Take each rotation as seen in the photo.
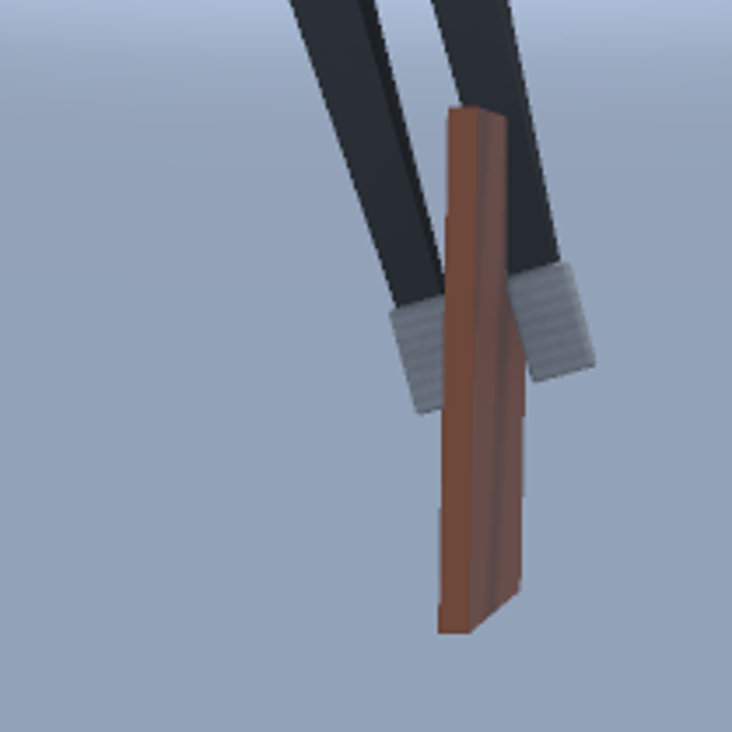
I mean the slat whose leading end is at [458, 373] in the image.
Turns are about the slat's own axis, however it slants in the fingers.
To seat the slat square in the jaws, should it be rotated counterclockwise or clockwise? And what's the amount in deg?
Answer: Counterclockwise, 16 degrees

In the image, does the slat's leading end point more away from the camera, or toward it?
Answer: Toward

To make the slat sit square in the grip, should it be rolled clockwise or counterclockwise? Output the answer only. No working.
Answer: Counterclockwise
